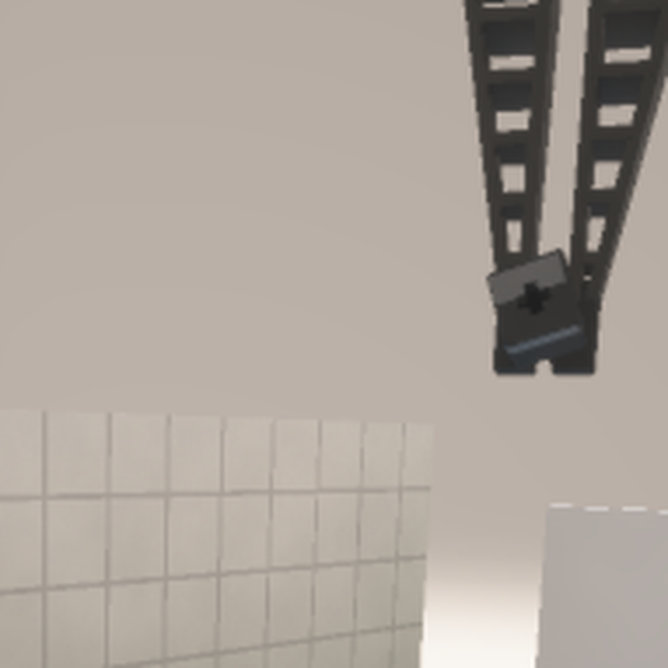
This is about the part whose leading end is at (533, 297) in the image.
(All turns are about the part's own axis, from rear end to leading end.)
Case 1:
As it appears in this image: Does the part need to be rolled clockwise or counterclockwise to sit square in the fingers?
clockwise

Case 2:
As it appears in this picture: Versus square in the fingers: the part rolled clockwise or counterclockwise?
counterclockwise
